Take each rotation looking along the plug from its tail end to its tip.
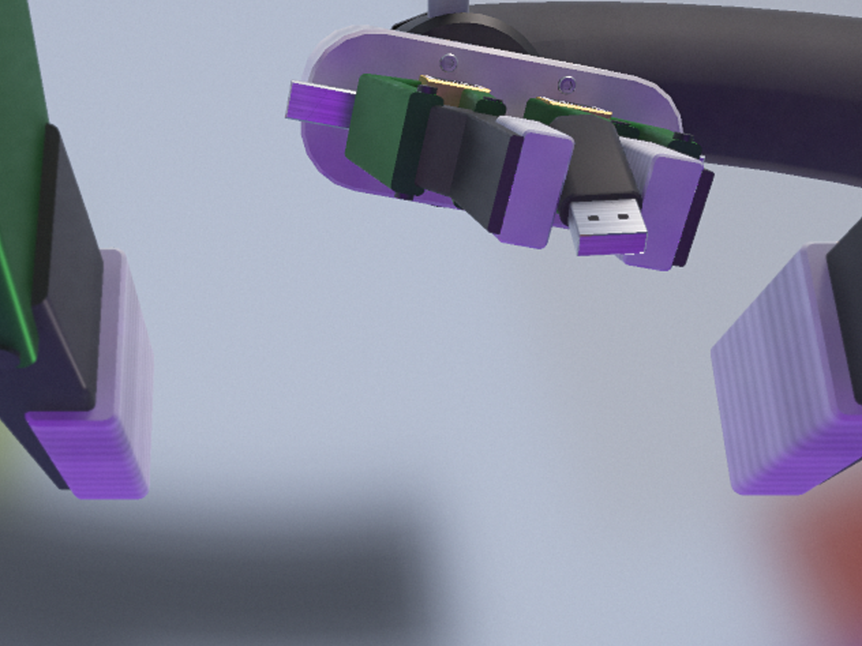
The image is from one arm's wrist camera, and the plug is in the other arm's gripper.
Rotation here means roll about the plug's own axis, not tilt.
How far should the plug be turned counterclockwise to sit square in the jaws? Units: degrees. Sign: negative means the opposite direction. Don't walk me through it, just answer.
15
